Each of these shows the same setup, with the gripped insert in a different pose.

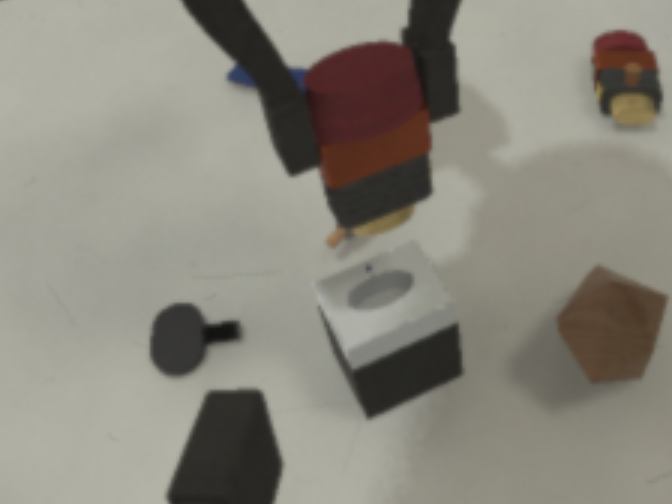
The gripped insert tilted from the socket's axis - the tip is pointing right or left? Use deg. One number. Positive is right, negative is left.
0.1

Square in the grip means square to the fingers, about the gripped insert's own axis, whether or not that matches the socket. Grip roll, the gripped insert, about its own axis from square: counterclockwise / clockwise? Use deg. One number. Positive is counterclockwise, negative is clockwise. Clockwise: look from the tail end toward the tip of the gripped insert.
0.0

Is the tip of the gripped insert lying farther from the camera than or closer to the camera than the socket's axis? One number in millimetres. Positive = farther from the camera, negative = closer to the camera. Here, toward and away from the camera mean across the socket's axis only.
3.3

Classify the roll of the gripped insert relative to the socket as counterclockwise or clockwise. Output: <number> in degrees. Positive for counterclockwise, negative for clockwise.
0.0

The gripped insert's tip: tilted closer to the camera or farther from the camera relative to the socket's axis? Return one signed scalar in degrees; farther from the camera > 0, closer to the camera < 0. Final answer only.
-2.1

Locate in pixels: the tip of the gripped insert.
[383, 219]

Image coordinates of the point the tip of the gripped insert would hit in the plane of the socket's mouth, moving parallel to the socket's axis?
[394, 278]

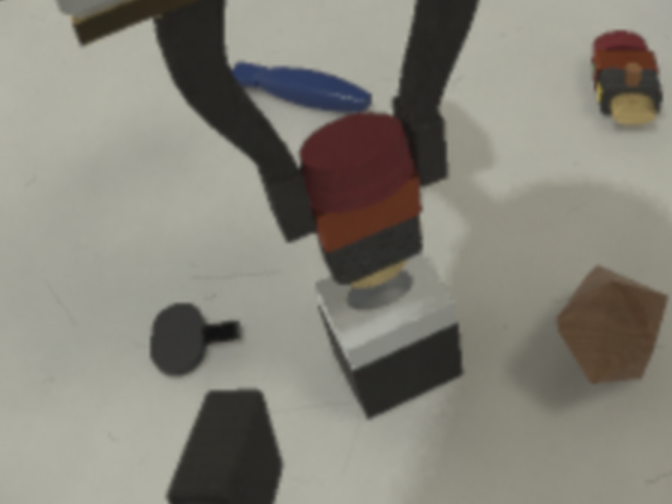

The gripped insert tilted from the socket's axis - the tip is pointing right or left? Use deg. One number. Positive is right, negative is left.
0.0

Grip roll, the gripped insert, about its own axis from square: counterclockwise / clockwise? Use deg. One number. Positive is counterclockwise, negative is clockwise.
0.0

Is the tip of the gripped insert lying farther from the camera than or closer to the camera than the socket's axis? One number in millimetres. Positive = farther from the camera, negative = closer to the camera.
0.0

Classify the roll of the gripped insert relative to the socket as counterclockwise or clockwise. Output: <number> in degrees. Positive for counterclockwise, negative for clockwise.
0.0

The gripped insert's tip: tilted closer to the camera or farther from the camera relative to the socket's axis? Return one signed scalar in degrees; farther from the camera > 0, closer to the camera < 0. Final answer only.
0.0

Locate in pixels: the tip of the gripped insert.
[376, 270]

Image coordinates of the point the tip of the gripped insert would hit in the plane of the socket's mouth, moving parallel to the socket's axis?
[380, 289]

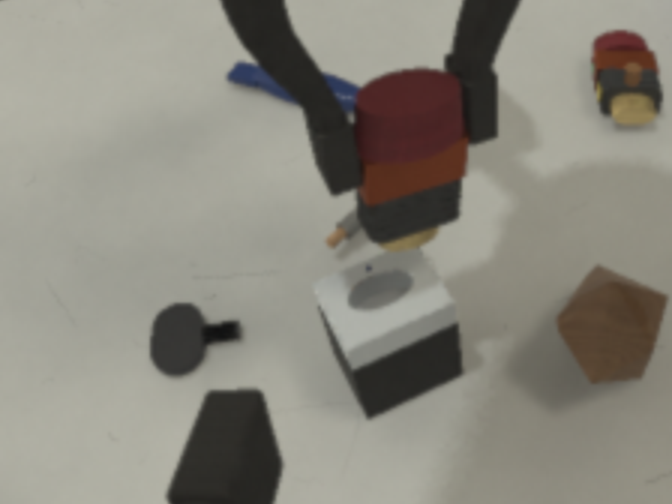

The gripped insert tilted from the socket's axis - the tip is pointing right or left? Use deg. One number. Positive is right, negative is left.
-5.1

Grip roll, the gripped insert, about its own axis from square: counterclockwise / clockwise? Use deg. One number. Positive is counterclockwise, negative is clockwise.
0.0

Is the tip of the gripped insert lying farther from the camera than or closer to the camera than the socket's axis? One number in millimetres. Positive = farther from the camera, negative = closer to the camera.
4.2

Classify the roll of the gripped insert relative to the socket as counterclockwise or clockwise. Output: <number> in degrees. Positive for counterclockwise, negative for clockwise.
-2.0

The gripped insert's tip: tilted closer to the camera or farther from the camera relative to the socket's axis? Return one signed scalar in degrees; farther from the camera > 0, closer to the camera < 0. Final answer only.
-1.5

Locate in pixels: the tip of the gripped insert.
[408, 236]

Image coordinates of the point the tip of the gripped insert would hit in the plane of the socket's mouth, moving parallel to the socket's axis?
[414, 272]

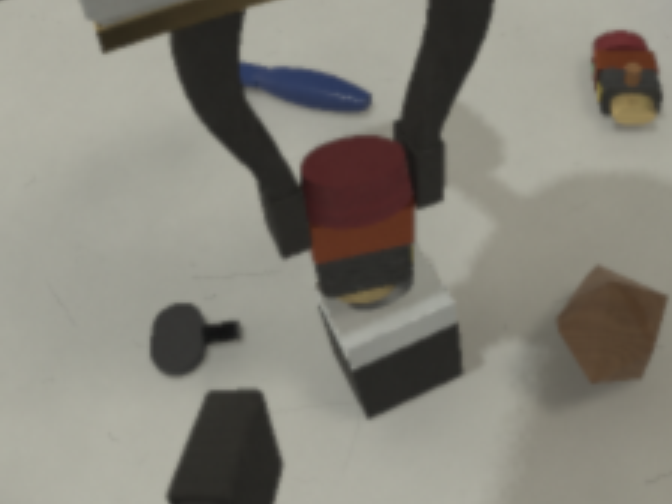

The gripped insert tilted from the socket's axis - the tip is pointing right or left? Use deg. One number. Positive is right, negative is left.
-4.0

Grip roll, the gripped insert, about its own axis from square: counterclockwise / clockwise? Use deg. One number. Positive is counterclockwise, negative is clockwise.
-10.7

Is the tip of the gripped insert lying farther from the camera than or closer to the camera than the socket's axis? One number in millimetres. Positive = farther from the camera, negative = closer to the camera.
-1.3

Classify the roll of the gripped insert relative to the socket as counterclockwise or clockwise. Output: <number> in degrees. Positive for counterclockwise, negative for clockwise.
-10.7

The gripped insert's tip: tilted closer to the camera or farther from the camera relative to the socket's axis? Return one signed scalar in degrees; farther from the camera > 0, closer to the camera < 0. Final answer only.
-0.6

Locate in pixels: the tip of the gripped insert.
[366, 289]

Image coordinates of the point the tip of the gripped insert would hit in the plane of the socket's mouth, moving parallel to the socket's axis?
[367, 295]

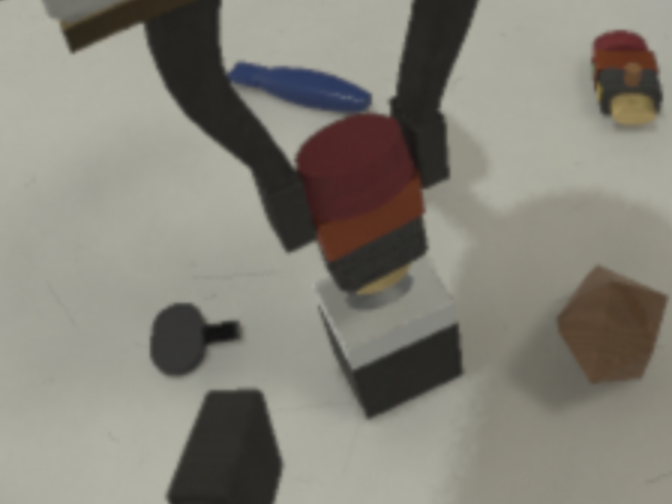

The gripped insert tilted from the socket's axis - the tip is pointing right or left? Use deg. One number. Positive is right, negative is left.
2.4

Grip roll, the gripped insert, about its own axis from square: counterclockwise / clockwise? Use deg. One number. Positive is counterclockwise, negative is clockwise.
0.0

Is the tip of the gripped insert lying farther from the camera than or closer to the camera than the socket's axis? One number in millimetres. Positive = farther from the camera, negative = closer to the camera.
-5.3

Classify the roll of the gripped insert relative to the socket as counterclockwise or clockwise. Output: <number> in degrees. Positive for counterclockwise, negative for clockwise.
3.3

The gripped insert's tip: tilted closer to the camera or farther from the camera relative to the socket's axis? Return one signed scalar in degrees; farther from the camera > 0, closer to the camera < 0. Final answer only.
0.7

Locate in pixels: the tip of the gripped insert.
[381, 275]

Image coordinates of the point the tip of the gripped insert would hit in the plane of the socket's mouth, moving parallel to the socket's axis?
[387, 302]

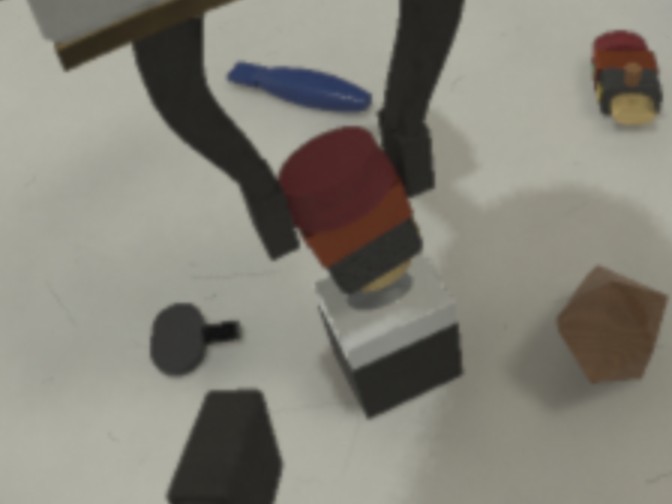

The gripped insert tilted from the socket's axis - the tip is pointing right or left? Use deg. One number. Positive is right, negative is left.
10.1

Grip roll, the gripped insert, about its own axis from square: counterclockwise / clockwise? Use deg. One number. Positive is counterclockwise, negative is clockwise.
0.0

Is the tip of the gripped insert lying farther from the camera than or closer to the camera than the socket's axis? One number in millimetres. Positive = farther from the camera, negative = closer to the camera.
0.6

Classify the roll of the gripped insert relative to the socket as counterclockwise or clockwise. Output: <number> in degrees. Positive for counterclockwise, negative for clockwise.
2.0

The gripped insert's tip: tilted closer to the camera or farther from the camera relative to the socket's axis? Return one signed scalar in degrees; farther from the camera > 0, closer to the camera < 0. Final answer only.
3.1

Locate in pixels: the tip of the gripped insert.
[383, 272]

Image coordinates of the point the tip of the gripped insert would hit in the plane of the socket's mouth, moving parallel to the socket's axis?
[386, 286]

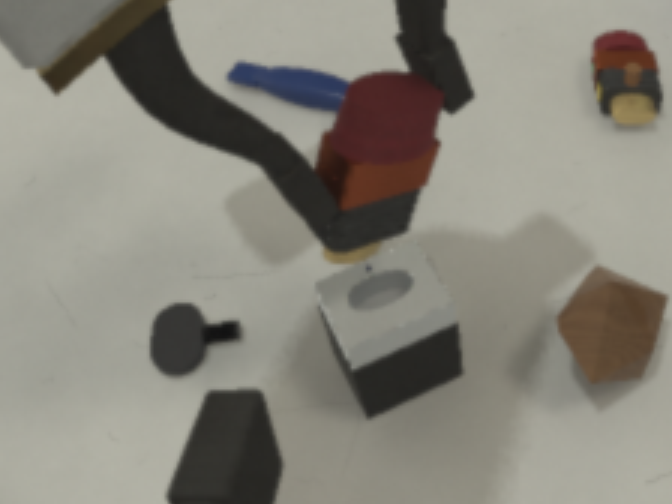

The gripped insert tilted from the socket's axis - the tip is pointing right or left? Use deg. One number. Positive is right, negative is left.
-20.8

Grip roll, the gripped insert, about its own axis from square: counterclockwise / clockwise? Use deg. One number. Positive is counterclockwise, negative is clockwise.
-2.8

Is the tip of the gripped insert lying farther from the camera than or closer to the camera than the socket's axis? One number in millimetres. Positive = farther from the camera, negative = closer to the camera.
-1.5

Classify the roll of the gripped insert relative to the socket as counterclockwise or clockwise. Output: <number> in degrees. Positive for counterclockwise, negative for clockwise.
11.7

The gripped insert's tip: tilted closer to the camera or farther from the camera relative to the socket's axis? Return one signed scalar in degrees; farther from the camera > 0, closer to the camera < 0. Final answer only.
-4.8

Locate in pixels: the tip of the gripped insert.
[351, 250]

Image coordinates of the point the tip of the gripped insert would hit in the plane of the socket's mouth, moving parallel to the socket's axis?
[363, 297]

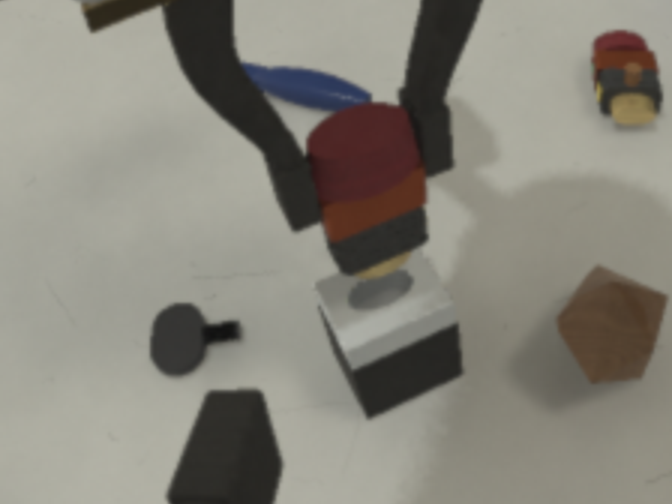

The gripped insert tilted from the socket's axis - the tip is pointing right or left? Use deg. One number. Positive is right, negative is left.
0.0

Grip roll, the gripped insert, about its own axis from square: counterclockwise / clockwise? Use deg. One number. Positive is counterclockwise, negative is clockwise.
0.0

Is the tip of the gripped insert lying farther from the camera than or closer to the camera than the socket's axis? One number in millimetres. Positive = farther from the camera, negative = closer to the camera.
2.2

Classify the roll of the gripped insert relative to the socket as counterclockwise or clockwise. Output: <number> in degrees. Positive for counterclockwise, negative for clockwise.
0.0

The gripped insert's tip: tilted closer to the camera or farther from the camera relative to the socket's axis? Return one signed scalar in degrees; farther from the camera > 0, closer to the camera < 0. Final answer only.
0.0

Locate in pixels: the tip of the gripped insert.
[381, 261]

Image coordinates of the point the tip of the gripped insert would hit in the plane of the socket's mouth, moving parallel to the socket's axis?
[385, 282]
